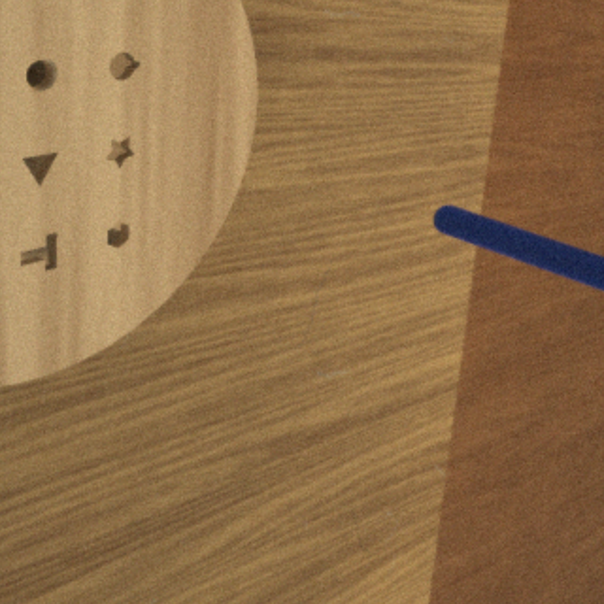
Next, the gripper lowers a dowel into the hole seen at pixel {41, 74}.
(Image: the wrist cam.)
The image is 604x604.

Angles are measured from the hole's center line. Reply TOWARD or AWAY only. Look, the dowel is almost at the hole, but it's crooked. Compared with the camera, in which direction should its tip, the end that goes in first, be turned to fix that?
TOWARD
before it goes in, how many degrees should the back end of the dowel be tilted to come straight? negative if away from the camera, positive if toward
-2°
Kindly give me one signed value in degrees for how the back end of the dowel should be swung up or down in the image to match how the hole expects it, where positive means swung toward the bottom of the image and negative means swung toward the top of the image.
-3°
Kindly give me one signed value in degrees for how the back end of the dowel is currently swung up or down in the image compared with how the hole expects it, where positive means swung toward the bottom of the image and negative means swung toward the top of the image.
+3°
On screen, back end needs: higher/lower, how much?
Higher, 3°
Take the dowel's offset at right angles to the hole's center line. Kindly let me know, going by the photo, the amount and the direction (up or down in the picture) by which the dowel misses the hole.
Down, 5.1 mm
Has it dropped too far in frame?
Yes
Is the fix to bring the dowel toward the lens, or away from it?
Toward the lens, 4.3 mm.
